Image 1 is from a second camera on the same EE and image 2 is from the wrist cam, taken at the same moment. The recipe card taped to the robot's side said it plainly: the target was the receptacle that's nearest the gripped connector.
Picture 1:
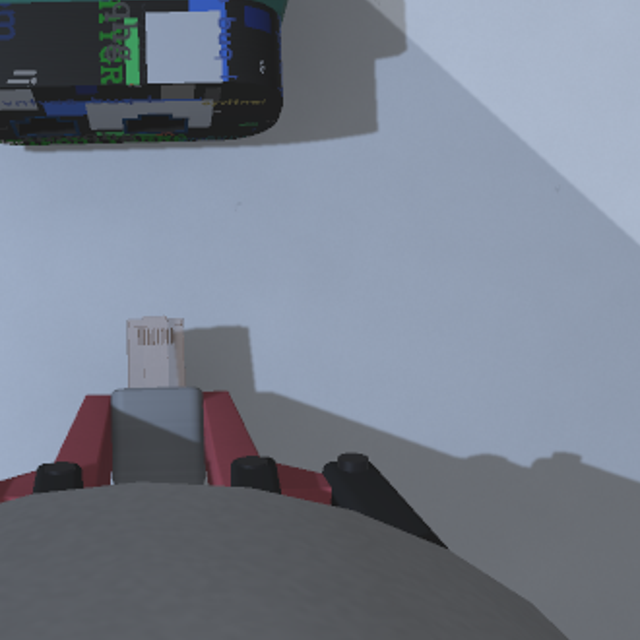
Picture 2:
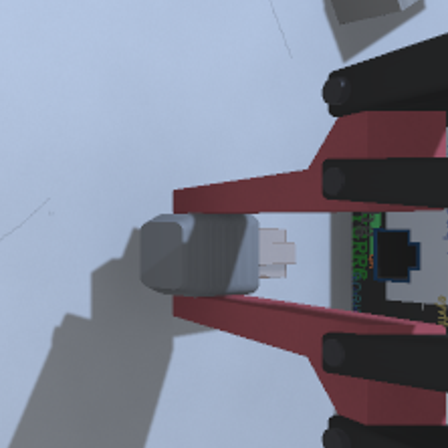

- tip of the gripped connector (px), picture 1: (155, 322)
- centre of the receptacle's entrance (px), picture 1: (155, 125)
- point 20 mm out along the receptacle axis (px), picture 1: (158, 218)
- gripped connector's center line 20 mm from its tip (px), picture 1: (157, 416)
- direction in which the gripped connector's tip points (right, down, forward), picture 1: [-0.03, -0.99, 0.16]
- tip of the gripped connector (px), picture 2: (272, 252)
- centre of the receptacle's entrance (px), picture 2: (391, 255)
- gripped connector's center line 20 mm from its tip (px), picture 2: (218, 253)
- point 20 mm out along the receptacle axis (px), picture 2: (337, 256)
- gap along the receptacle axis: 41.9 mm
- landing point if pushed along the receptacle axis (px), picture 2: (391, 250)
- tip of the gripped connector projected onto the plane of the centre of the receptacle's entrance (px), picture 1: (149, 126)

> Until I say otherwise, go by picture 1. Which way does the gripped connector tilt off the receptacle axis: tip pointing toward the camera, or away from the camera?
away

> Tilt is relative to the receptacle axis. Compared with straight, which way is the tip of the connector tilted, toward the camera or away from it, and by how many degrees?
Away from the camera, 6°

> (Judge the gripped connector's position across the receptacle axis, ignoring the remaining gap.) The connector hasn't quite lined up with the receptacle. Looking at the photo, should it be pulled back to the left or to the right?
It should be pulled back to the right.

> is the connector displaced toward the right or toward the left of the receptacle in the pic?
toward the left
